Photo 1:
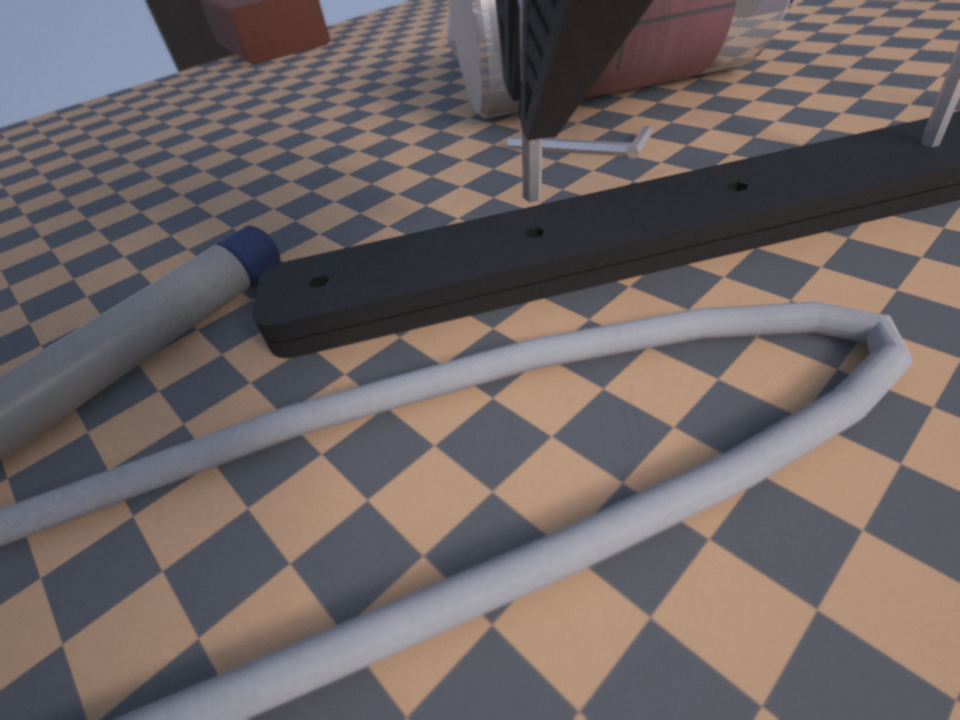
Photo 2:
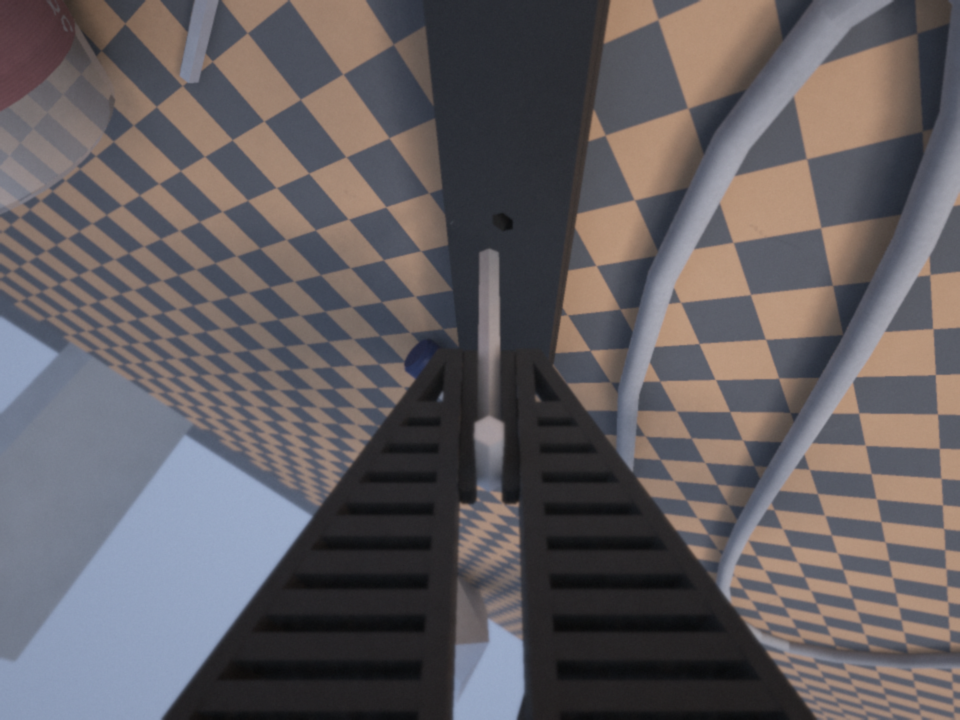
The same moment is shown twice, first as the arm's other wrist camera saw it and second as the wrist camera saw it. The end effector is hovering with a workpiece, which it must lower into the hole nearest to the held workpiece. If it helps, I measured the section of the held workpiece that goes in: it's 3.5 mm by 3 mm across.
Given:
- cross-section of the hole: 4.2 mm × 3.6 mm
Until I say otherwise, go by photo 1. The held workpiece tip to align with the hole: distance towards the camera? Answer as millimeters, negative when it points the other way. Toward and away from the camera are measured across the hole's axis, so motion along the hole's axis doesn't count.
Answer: -1
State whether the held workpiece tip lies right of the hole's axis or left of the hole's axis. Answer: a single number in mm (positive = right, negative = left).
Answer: 0
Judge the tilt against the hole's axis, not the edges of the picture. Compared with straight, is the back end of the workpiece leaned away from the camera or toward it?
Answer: Toward the camera
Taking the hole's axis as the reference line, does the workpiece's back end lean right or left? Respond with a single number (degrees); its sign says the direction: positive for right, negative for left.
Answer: +4
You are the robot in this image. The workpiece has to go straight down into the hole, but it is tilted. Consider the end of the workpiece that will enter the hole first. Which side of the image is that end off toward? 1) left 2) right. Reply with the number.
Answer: 1
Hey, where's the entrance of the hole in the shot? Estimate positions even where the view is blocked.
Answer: (534, 232)
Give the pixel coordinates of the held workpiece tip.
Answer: (531, 196)
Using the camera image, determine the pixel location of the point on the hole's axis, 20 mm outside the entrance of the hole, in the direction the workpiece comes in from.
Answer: (525, 128)
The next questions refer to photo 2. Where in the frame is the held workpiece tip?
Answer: (489, 255)
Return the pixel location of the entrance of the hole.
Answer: (502, 222)
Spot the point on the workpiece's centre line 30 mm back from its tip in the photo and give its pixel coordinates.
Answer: (489, 427)
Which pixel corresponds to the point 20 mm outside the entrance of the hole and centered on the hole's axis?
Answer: (456, 310)
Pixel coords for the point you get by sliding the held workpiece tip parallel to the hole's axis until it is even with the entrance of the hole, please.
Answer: (505, 223)
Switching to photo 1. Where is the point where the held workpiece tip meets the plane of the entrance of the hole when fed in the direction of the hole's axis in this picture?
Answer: (535, 234)
